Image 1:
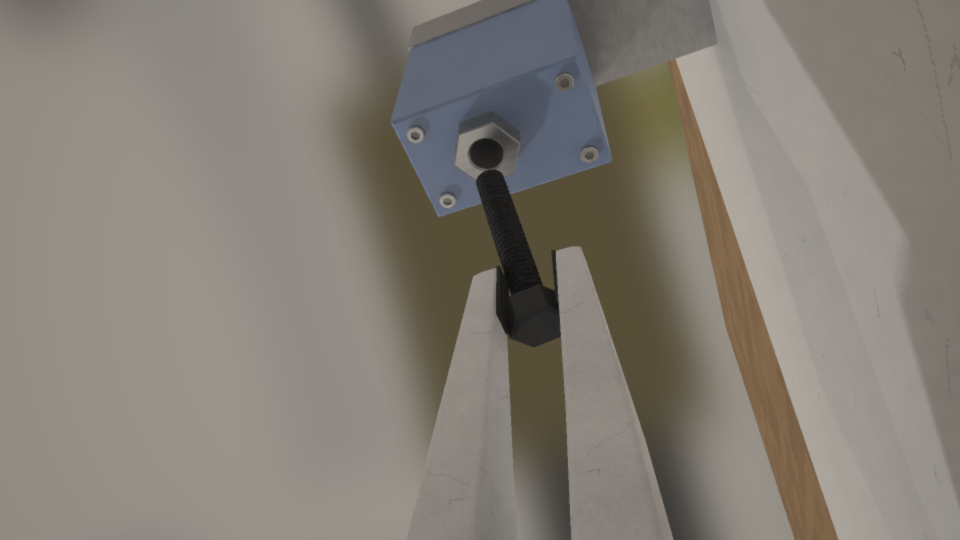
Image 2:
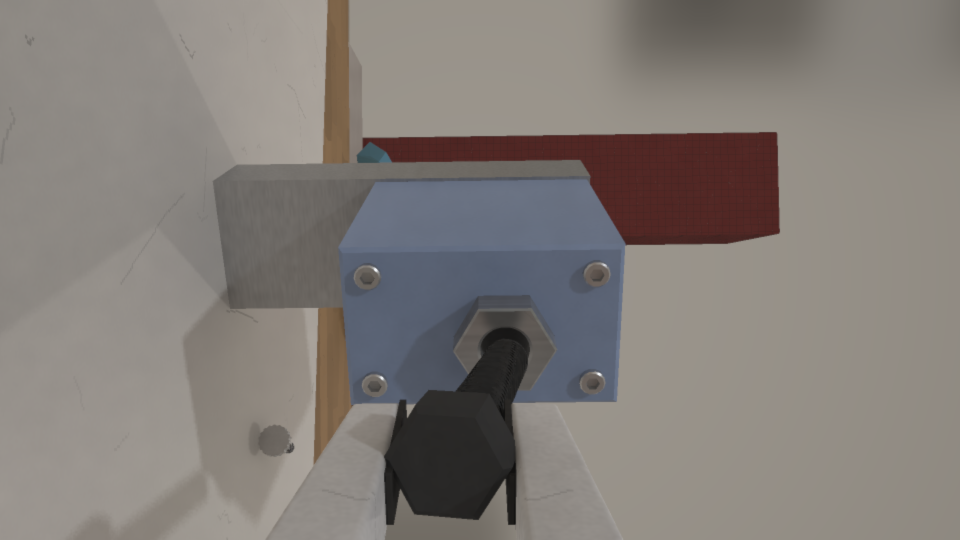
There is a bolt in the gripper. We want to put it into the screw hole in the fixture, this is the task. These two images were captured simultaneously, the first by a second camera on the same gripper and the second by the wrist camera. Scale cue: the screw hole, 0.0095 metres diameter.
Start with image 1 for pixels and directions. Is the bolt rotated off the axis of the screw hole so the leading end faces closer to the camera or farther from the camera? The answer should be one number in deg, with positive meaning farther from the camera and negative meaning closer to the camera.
-9
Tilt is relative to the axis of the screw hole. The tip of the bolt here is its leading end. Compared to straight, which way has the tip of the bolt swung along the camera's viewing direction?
Toward the camera
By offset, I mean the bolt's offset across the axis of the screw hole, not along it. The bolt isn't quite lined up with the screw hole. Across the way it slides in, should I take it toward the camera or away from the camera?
toward
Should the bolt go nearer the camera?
Yes
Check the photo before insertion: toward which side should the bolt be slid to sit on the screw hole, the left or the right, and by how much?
The left, 1 mm
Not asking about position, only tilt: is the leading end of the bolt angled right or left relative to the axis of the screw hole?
Left
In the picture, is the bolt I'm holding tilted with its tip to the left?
Yes
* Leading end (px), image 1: (489, 180)
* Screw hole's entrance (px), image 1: (486, 154)
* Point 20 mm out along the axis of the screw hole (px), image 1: (484, 192)
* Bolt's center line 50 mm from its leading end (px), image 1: (537, 320)
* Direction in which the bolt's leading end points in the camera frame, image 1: [-0.21, -0.71, 0.67]
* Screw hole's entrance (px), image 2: (505, 351)
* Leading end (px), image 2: (506, 360)
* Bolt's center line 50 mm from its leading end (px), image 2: (450, 456)
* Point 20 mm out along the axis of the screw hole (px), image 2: (509, 404)
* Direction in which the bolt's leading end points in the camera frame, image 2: [0.16, -0.10, 0.98]
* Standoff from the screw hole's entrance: 9 mm
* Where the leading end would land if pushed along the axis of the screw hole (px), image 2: (504, 337)
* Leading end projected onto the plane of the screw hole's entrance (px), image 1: (490, 163)
